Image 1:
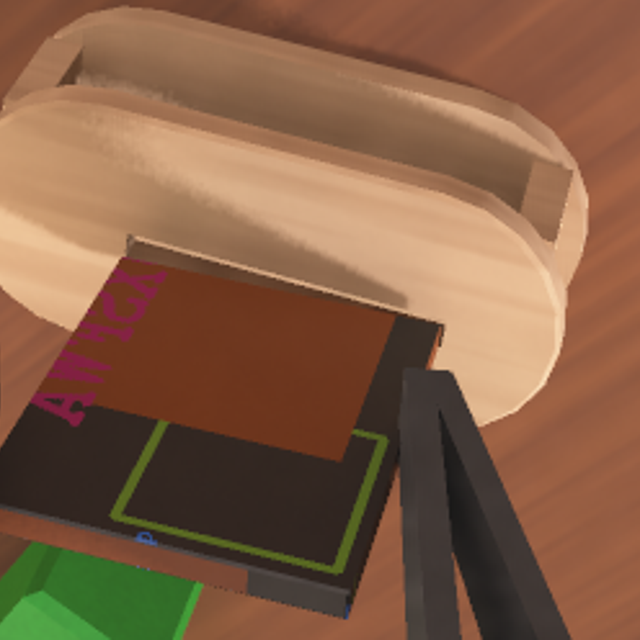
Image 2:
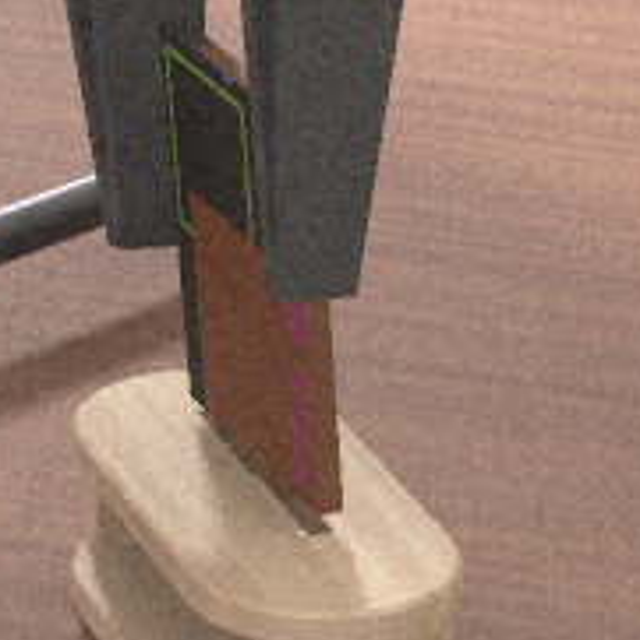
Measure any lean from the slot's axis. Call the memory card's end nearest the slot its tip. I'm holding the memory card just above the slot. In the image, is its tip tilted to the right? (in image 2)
Yes
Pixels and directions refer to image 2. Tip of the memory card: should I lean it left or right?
Left.
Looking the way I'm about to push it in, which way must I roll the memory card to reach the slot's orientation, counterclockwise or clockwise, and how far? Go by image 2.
Clockwise, 4°.
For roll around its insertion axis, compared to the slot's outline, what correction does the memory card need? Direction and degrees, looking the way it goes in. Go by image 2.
Clockwise 4°
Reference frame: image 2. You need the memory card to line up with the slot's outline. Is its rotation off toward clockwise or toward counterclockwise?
It's off toward counterclockwise.
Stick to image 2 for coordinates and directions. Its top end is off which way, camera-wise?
Toward the camera.
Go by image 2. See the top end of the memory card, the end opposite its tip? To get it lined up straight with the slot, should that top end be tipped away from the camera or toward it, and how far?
Away from the camera, 2 degrees.
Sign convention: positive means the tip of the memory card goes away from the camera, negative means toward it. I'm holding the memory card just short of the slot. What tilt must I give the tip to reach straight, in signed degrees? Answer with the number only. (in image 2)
-2
